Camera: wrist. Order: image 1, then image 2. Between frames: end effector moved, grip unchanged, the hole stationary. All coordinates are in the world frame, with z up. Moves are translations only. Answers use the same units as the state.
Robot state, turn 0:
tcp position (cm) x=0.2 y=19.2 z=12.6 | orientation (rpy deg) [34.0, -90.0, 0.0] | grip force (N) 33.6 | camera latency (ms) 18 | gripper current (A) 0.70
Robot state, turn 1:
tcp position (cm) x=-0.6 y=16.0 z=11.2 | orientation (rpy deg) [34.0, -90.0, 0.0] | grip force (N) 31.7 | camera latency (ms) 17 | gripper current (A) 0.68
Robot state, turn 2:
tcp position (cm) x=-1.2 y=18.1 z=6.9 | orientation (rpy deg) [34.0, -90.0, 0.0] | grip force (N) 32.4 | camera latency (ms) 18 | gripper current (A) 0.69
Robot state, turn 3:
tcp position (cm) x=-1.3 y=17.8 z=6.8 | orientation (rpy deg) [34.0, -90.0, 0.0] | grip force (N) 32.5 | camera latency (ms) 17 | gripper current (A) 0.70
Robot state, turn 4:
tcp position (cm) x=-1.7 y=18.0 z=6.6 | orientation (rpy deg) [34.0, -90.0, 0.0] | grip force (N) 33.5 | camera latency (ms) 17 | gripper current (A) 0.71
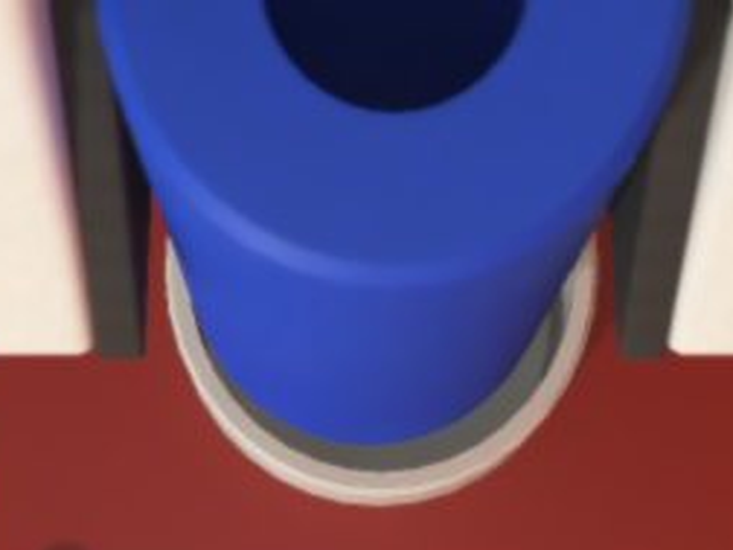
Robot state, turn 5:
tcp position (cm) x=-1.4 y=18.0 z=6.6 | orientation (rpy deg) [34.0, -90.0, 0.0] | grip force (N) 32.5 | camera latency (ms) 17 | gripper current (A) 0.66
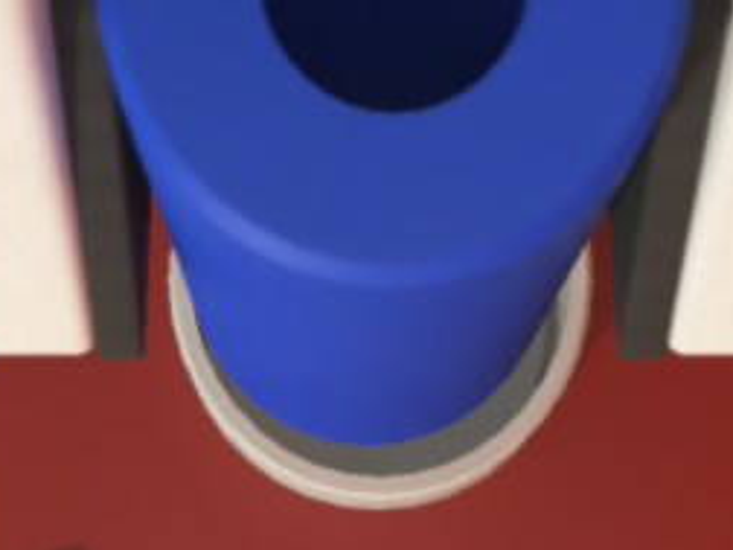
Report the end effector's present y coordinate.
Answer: 18.0
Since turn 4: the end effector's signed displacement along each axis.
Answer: x=0.3 y=0.0 z=0.0
